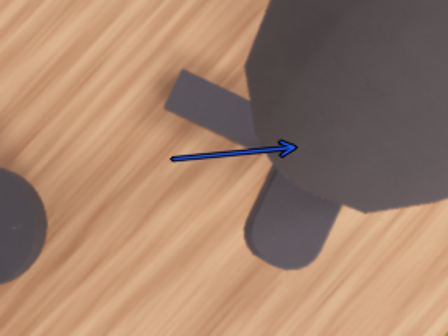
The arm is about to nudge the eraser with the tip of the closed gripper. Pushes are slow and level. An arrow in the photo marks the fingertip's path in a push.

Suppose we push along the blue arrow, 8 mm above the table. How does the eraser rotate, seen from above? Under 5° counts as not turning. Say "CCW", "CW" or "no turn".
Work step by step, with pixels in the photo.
The push goes from (172, 159) to (294, 147).
In the photo, it goes mostly right.
The center of mass is at (221, 112).
The push's line passes below the center of mass.
Pushing right, below the center of mass, turns it counterclockwise.
Answer: CCW
